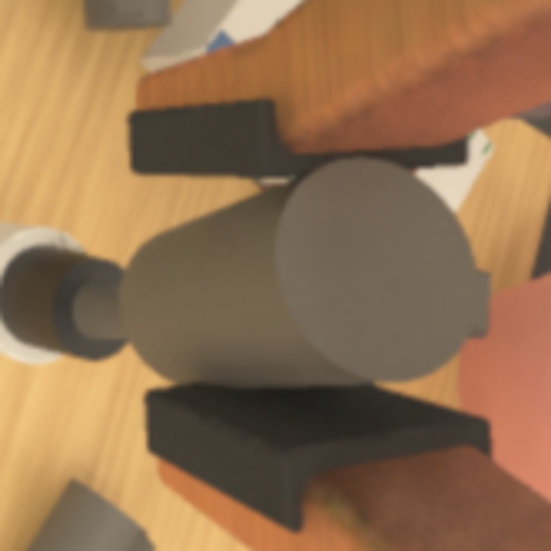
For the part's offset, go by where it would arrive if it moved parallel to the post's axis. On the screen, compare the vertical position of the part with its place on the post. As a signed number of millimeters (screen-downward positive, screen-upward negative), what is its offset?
-3.1 mm
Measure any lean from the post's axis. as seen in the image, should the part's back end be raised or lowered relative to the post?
it should be lowered.
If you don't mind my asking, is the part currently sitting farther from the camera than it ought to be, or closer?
closer
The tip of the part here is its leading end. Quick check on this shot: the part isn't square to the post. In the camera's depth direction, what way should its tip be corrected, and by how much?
Toward the camera, 14°
